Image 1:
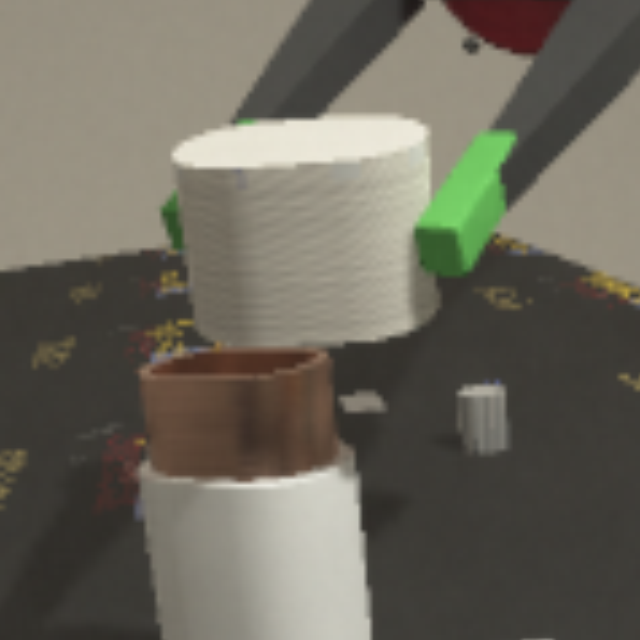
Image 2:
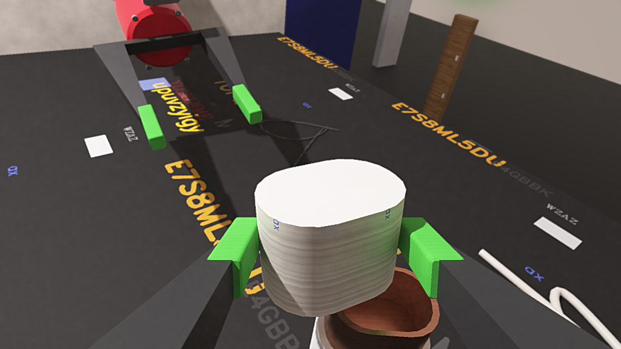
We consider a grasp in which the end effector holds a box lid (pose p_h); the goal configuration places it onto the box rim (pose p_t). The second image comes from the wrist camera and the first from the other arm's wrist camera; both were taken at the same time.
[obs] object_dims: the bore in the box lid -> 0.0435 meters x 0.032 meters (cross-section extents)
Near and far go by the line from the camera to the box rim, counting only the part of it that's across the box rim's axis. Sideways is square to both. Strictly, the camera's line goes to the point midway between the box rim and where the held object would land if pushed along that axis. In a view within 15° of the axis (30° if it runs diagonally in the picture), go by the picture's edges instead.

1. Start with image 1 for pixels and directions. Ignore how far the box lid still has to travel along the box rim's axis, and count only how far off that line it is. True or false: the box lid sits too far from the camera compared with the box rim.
False
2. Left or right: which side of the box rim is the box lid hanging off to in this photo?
right
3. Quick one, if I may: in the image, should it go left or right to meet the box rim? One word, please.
left
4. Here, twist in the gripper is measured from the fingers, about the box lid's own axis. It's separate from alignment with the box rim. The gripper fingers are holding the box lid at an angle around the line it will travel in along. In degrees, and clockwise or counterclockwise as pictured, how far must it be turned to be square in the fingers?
25 degrees, clockwise
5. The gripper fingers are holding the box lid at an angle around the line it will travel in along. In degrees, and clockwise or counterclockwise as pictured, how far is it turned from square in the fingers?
25 degrees, counterclockwise
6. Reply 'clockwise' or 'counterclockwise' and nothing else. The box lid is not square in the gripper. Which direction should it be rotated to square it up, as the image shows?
clockwise
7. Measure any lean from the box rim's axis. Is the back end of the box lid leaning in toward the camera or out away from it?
toward
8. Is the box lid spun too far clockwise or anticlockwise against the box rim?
anticlockwise
